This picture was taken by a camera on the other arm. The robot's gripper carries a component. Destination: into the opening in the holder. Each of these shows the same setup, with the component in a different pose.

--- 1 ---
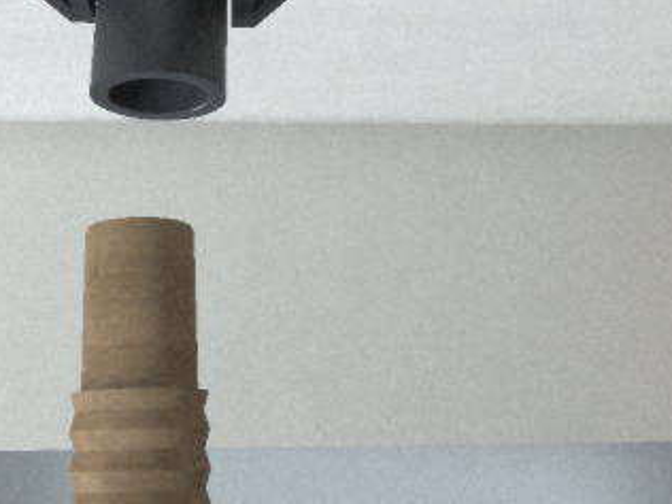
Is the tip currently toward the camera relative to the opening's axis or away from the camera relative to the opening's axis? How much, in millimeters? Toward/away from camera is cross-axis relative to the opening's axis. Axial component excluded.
Toward, 6.0 mm
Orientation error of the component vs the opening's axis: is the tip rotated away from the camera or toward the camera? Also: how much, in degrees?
Toward, 0.4°
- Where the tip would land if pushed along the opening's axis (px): [147, 82]
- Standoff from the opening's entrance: 21.7 mm

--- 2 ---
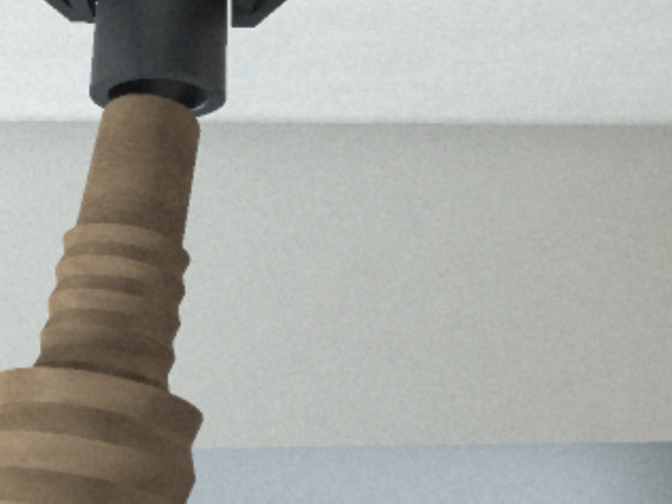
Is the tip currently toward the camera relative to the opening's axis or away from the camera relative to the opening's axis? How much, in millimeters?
Toward, 1.5 mm
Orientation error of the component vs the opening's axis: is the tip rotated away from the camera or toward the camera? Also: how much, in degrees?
Away, 10.1°
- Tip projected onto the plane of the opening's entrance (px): [153, 93]
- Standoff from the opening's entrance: 4.2 mm

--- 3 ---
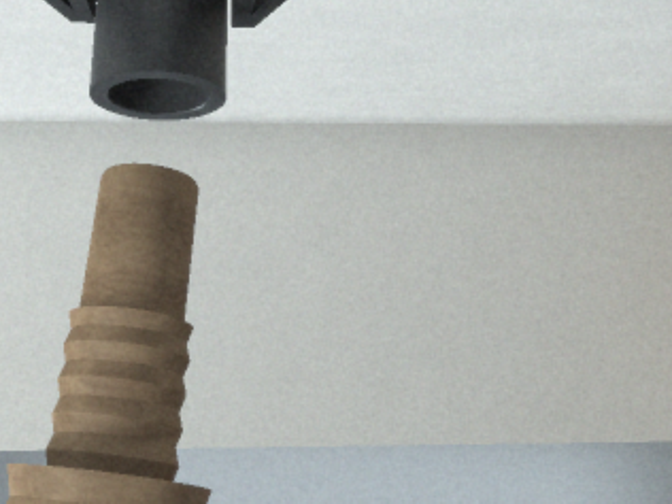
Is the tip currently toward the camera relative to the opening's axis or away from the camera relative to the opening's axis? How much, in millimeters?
Away, 4.4 mm
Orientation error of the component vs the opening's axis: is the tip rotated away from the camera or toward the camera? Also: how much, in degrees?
Away, 3.1°
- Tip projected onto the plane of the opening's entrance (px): [153, 106]
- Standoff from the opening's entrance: 11.9 mm

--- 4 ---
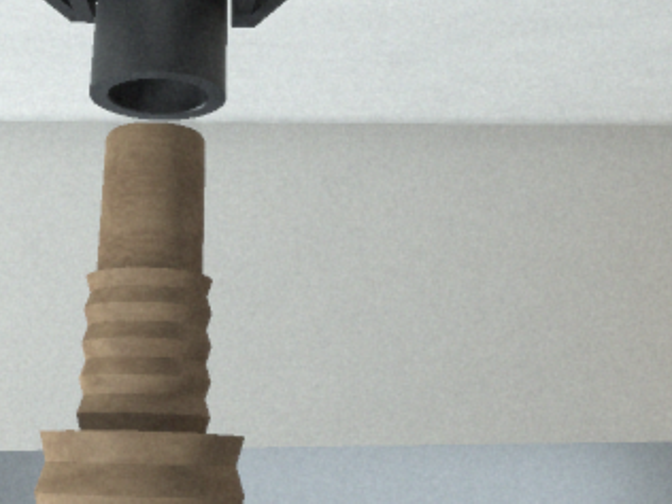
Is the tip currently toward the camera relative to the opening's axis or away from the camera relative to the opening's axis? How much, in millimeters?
Toward, 0.1 mm
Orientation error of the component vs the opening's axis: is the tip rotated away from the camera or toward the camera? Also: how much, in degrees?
Toward, 0.1°
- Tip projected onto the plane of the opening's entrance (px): [157, 97]
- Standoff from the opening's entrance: 6.5 mm

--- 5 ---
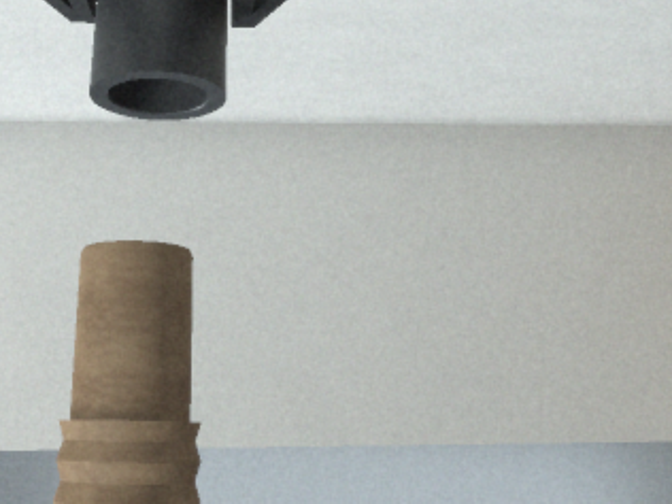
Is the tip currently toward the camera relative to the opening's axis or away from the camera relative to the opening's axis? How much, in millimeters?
Toward, 8.2 mm
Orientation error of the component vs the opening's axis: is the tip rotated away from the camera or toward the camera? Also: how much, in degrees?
Toward, 1.9°
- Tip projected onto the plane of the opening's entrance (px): [145, 77]
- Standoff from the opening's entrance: 25.1 mm

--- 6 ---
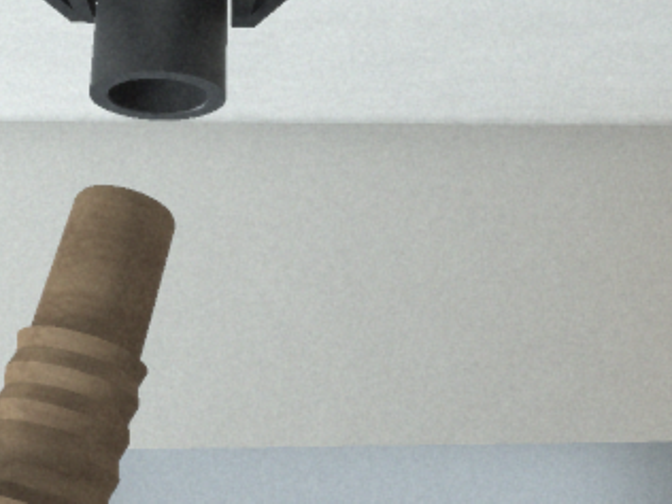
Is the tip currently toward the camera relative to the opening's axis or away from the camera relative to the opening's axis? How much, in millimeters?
Toward, 1.5 mm
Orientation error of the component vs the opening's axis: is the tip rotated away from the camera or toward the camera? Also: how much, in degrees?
Away, 10.8°
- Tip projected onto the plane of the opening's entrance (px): [132, 92]
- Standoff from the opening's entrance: 18.1 mm

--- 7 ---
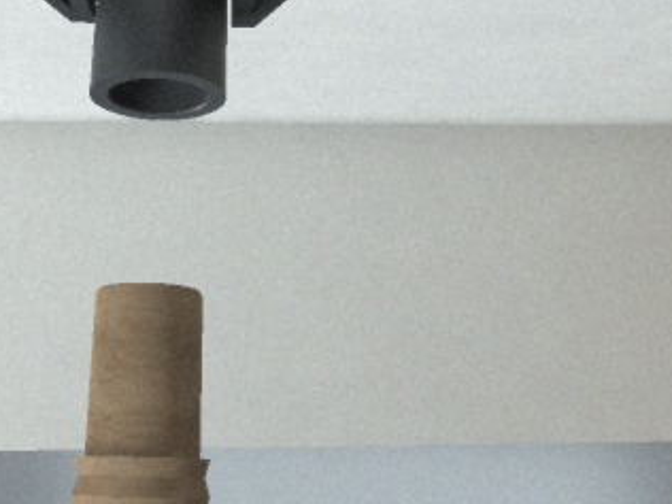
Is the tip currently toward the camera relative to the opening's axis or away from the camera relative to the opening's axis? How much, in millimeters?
0.0 mm
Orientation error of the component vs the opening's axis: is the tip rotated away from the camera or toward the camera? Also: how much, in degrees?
0.0°
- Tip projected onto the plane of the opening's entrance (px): [157, 97]
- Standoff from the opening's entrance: 29.1 mm
